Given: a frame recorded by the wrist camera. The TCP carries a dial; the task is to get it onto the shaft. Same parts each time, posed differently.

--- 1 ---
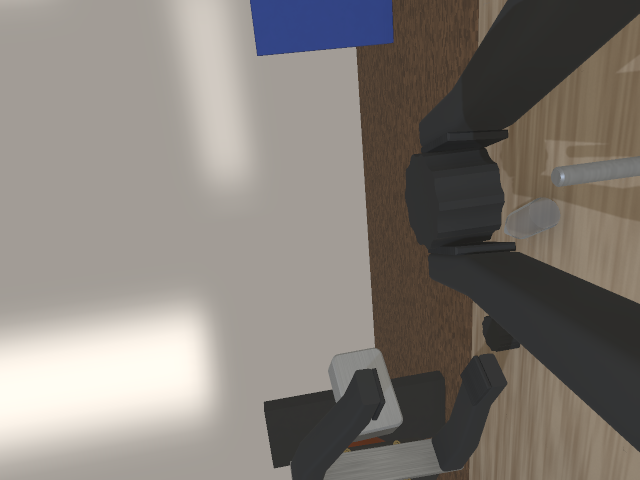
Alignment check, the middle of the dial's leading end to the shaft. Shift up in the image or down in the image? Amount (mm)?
1.7 mm up
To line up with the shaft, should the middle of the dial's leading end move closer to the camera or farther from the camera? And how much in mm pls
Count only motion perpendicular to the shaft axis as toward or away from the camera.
2.9 mm farther
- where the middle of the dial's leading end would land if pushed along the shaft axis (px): [562, 182]
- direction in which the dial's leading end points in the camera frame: [0.98, -0.14, 0.11]

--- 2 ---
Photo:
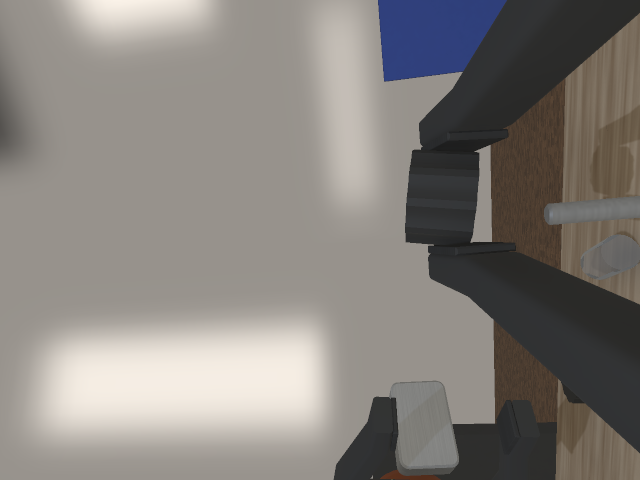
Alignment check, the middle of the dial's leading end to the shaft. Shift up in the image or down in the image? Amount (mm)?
5.7 mm down
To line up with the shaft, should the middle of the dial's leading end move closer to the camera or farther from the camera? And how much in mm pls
2.5 mm farther
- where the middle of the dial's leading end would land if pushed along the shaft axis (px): [548, 193]
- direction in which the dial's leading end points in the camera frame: [0.97, 0.09, -0.24]
